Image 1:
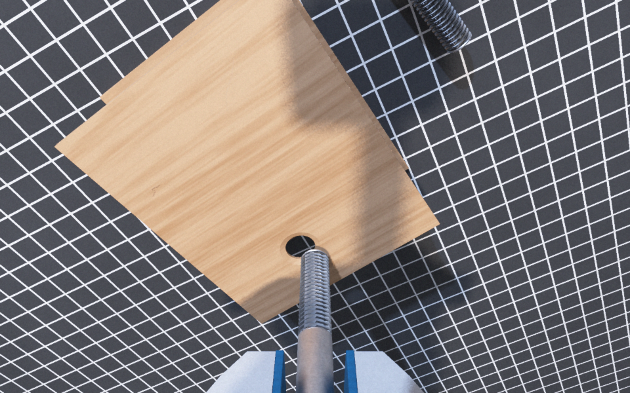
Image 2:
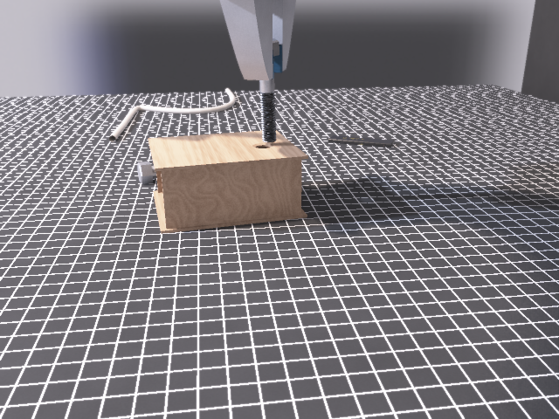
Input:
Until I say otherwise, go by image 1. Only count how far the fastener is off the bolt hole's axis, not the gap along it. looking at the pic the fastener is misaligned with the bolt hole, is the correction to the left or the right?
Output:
to the left

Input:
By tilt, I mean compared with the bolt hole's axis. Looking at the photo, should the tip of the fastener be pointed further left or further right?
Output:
It should be pointed further left.

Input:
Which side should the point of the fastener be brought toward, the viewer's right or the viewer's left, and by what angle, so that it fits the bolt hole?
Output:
The viewer's left, 5°

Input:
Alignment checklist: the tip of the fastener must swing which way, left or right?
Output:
left

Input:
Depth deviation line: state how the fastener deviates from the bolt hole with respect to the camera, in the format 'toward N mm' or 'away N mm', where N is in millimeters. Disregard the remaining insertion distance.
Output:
away 3.3 mm

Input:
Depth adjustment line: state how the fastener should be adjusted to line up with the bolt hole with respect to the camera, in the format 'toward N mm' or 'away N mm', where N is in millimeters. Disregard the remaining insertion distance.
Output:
toward 3.3 mm
